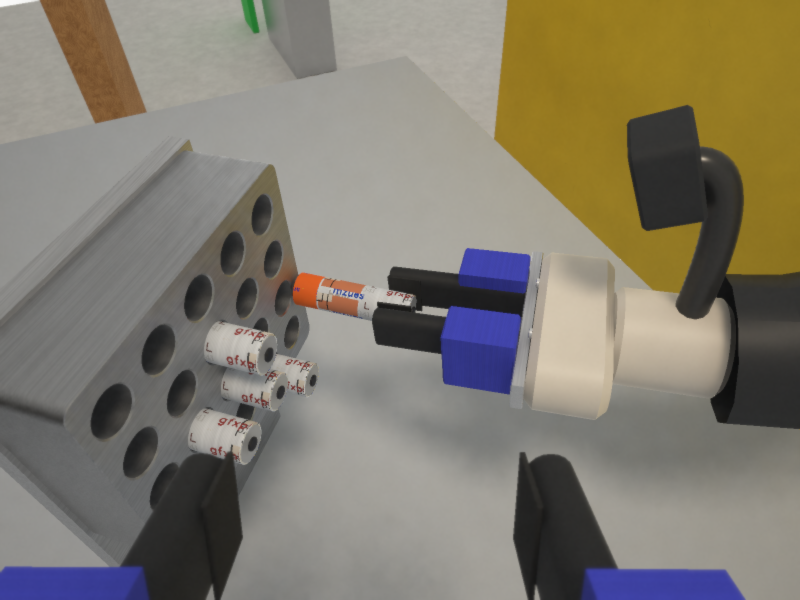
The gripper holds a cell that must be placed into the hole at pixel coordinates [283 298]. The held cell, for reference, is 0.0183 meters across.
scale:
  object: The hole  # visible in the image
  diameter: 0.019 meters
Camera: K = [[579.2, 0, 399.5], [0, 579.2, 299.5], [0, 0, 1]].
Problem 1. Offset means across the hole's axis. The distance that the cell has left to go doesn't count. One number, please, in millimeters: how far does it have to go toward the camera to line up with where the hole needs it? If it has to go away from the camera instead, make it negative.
+14 mm

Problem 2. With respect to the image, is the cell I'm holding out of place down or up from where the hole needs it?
up
